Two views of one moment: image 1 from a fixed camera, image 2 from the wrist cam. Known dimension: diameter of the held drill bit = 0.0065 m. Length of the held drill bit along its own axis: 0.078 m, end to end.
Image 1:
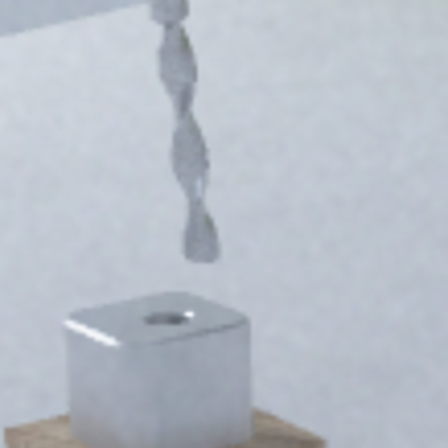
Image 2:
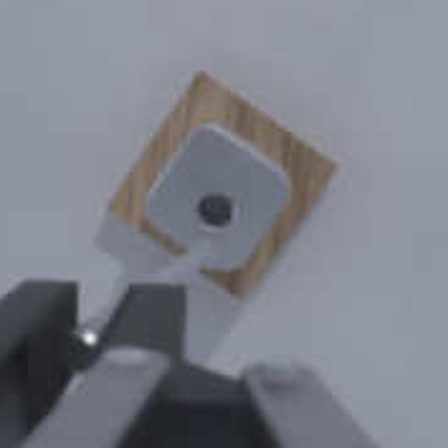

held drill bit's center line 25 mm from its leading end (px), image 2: (178, 276)
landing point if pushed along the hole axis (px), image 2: (210, 243)

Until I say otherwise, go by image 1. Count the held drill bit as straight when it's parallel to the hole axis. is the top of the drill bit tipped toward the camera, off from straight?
yes

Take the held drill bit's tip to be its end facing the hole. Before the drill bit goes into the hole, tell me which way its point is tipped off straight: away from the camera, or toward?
Away
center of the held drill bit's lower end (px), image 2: (207, 253)
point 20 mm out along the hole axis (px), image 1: (162, 207)
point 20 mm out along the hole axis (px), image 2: (210, 225)
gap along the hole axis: 11.4 mm
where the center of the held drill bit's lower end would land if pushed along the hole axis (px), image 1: (205, 322)
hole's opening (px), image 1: (168, 318)

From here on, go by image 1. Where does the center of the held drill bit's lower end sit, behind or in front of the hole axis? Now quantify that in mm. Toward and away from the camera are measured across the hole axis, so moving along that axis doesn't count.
4.2 mm in front

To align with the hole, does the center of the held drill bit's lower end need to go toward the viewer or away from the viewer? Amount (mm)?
4.2 mm away

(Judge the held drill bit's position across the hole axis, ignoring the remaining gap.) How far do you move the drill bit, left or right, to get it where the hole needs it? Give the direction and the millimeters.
6.5 mm left

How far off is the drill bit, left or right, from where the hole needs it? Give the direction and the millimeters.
6.5 mm right
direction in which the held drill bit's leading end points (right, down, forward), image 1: [0.15, 0.88, 0.46]
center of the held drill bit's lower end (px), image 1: (202, 259)
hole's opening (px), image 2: (215, 211)
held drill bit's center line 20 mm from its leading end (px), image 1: (188, 150)

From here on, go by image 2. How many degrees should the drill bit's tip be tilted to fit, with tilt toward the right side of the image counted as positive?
-10°
